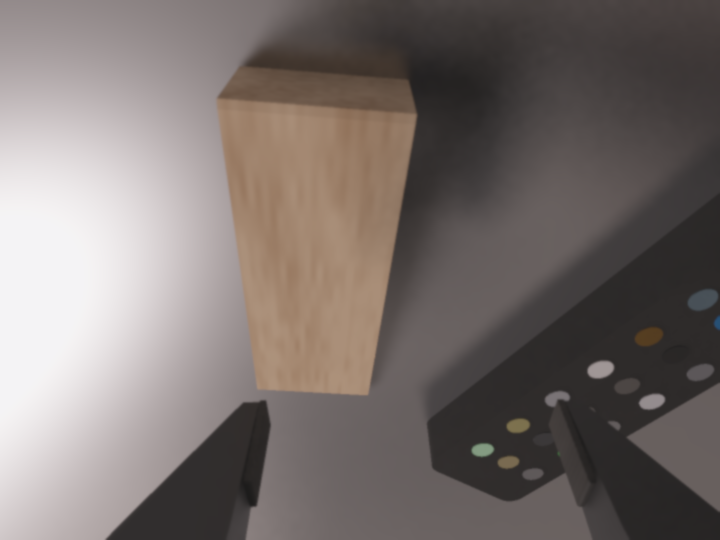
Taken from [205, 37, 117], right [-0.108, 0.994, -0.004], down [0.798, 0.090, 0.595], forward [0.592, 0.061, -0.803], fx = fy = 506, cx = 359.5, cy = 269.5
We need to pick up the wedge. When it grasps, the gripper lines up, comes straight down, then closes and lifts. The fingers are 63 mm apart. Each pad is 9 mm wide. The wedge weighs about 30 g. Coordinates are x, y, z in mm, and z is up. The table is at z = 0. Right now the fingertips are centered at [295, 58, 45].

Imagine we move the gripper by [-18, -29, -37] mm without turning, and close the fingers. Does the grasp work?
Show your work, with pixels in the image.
Open fingertips: [176, 243] and [421, 241]
Their height above the table: 8 mm
Way in: clear.
The fingers overlap it by 8 mm from their tips.
Width at the pads: 37 mm
Once gripped, the pads press on it head-on.
Weight: about 30 g
Center of mass: [317, 238], 1 mm horizontally from the middle of where it's gripped
The pads can hold that.
Answer: Yes.

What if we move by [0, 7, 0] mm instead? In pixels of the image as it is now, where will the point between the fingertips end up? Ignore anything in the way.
[442, 414]

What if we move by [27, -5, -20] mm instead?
[373, 413]
